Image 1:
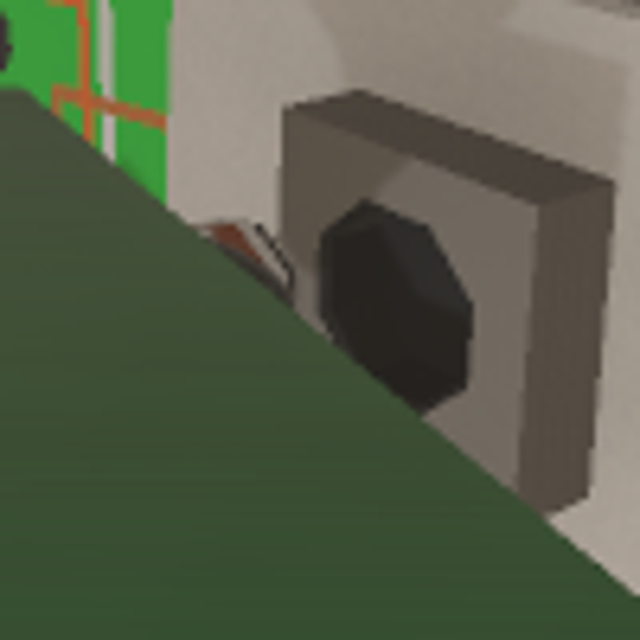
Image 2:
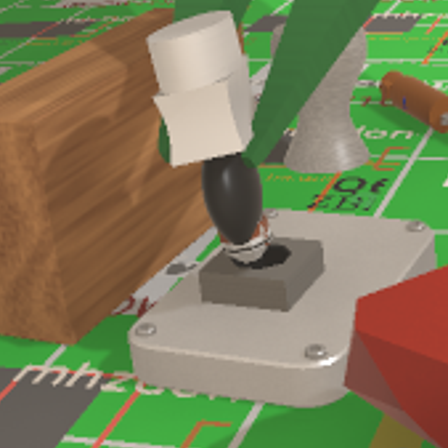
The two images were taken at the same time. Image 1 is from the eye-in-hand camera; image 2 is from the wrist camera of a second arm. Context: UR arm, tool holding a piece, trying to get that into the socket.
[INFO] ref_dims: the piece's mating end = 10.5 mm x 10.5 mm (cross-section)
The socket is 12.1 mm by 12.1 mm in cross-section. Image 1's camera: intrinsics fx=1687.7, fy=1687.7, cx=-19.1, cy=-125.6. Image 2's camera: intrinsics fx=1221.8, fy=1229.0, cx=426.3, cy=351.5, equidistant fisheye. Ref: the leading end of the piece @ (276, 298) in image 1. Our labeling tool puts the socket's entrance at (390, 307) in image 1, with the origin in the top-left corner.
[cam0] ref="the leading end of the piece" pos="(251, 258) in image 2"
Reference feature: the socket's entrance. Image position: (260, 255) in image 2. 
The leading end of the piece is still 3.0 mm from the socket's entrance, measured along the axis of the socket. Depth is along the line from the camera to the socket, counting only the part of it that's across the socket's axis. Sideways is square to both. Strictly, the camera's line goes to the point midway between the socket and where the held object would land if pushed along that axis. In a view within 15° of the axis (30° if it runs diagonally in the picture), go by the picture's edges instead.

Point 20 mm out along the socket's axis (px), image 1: (157, 388)
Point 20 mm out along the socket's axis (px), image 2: (252, 173)
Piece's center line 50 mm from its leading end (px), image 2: (193, 40)
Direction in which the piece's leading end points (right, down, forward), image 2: [0.21, 0.89, 0.41]
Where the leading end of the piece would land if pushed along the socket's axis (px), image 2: (253, 270)
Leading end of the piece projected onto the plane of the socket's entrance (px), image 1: (307, 288)
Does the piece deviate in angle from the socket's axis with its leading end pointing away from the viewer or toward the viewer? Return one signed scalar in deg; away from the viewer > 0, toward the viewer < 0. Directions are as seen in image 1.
7
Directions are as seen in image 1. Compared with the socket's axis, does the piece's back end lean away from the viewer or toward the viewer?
Toward
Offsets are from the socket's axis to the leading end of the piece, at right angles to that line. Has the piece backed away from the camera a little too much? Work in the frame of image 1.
Yes
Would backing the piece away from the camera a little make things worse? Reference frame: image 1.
Yes
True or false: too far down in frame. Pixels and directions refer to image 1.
False
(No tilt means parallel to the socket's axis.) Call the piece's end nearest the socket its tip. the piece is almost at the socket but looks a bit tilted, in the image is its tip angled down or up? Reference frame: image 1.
its tip is angled down.
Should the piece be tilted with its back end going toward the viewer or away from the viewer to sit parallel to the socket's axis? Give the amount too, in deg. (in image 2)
Toward, 6°
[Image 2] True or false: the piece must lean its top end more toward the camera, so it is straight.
True
